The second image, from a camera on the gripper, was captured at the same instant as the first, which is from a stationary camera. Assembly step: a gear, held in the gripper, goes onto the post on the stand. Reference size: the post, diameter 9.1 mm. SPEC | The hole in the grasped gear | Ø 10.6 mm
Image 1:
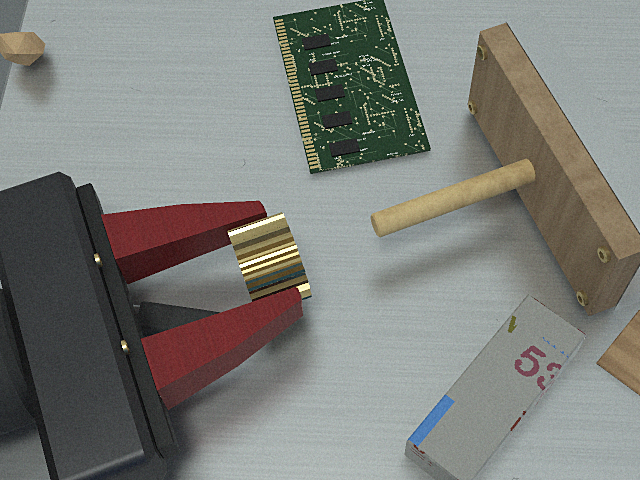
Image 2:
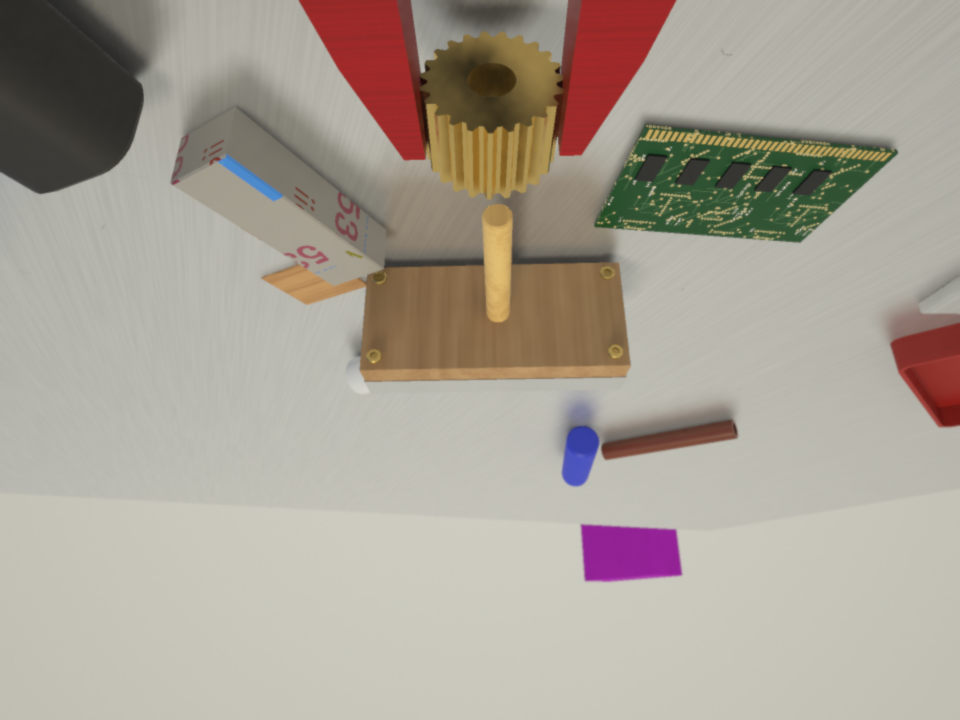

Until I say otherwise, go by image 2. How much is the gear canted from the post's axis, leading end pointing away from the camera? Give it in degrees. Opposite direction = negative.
-3
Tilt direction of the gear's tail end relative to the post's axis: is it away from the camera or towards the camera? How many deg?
Away, 3°
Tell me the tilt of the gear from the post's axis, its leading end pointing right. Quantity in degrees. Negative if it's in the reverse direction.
-2
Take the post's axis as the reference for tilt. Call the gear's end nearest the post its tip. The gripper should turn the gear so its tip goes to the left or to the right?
So the tip goes to the right.
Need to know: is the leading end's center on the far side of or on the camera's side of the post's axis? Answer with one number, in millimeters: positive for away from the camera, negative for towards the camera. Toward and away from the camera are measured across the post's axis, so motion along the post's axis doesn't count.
-2.7
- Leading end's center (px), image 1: x=296, y=254
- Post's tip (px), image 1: x=374, y=226
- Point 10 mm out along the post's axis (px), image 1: x=348, y=235
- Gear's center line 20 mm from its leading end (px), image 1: x=242, y=273
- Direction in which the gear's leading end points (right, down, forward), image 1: [0.94, -0.33, 0.09]
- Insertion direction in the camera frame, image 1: [0.93, -0.33, 0.14]
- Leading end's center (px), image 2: x=490, y=149
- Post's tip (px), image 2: x=497, y=215
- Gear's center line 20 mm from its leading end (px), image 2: x=491, y=80
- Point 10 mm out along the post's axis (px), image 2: x=497, y=193
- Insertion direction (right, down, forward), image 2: [0.03, 0.39, 0.92]
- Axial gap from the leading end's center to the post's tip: 30.4 mm
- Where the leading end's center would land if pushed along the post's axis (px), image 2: x=492, y=223
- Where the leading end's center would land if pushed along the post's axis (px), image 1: x=376, y=225
